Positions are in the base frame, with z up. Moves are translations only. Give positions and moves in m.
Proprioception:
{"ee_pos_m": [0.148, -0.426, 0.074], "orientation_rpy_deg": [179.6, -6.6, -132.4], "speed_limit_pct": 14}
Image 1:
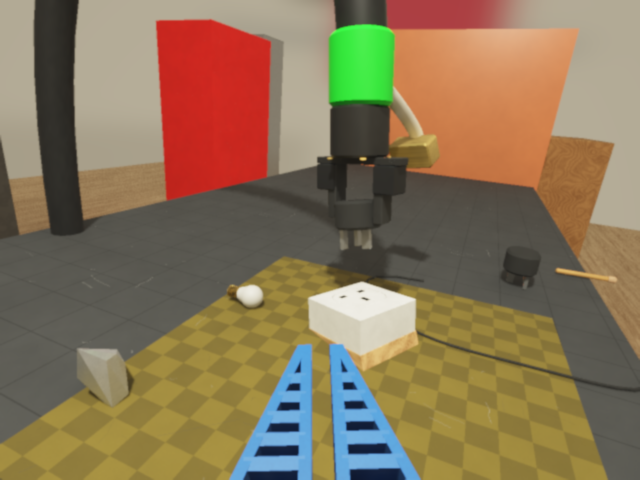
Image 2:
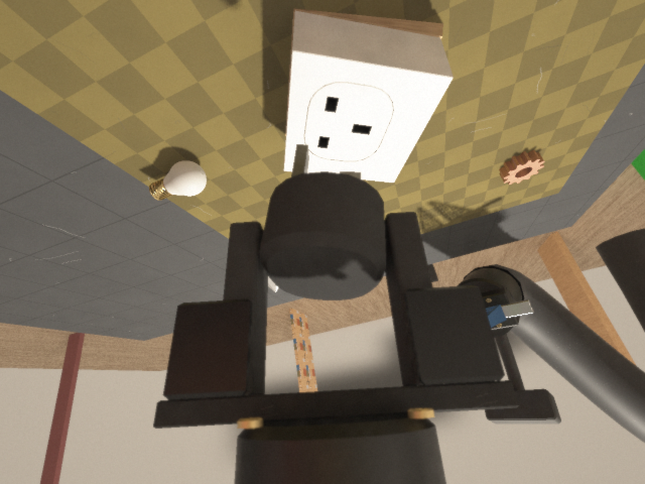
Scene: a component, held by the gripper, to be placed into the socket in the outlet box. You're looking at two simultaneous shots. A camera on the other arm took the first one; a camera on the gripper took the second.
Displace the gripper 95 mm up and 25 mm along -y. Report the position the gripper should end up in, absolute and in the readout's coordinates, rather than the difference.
[0.148, -0.451, 0.169]
